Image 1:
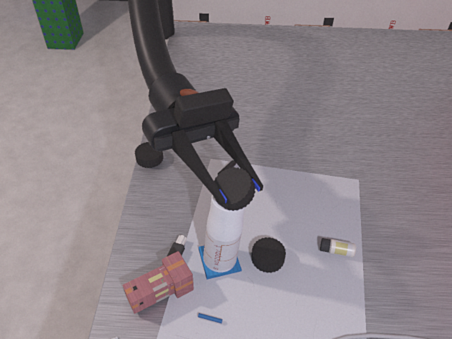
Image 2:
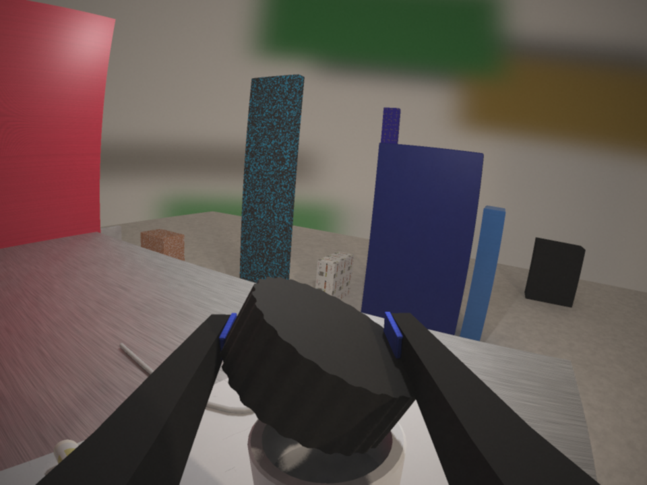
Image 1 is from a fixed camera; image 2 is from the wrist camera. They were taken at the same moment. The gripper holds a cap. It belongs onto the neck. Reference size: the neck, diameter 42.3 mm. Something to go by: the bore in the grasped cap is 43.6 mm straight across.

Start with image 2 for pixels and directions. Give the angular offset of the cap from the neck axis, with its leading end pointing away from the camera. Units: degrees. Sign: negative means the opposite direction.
-1
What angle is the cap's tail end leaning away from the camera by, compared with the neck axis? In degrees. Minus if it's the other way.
1
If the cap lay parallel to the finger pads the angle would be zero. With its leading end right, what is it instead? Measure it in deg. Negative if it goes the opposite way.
-29
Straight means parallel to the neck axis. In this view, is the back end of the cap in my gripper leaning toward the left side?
No
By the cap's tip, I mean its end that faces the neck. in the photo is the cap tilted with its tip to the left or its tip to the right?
left
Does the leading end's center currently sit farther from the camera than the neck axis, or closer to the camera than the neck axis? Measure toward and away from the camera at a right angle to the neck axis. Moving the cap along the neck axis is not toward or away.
Farther
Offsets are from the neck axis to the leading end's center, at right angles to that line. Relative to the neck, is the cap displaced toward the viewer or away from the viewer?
Away from the viewer
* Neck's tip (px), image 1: (229, 197)
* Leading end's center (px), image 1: (236, 192)
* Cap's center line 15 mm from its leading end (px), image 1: (231, 186)
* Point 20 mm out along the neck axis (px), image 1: (230, 186)
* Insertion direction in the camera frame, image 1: [-0.10, 0.71, 0.70]
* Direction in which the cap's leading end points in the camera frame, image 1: [0.35, 0.48, 0.80]
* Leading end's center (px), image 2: (307, 384)
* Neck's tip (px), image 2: (327, 436)
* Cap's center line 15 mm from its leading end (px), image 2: (336, 340)
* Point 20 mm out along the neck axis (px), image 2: (327, 374)
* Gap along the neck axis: 13 mm
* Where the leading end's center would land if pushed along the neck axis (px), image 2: (308, 423)
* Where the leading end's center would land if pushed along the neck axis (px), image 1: (234, 199)
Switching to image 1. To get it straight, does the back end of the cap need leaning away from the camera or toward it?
Away from the camera
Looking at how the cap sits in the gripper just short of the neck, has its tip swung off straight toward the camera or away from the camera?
Its tip has swung 18° away from the camera.
